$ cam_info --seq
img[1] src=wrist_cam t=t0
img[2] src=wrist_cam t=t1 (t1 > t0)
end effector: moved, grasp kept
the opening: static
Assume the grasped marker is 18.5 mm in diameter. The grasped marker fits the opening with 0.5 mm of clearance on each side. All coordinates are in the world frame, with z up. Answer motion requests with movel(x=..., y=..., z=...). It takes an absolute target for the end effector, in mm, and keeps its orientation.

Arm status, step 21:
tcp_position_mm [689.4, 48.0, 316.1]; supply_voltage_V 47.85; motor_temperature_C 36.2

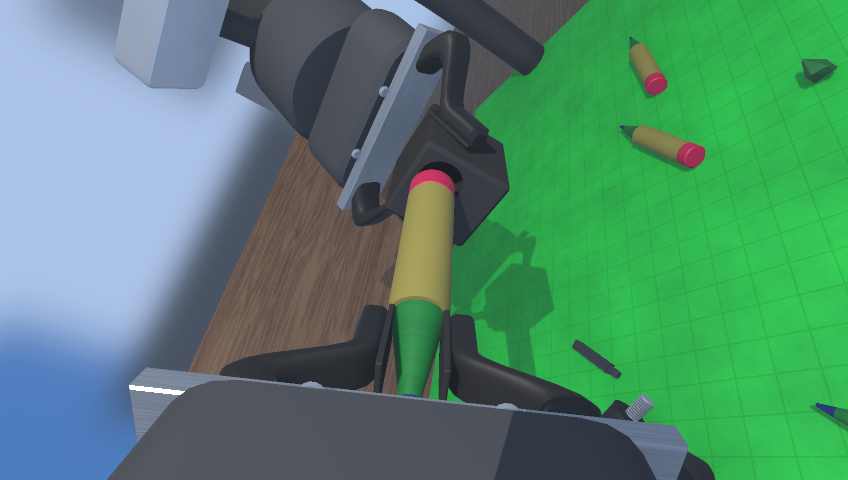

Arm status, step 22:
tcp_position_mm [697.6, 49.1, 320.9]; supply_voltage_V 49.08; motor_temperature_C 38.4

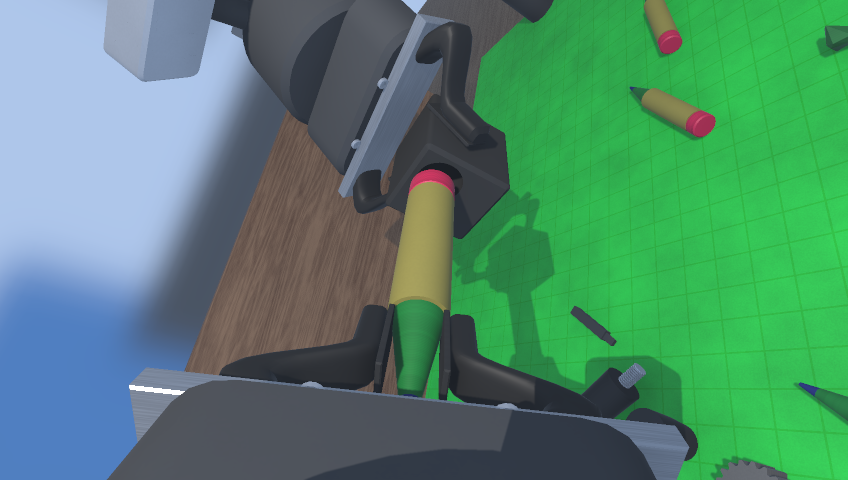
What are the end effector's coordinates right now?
[697.6, 49.1, 320.9]
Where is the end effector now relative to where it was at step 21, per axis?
[8.2, 1.1, 4.8]
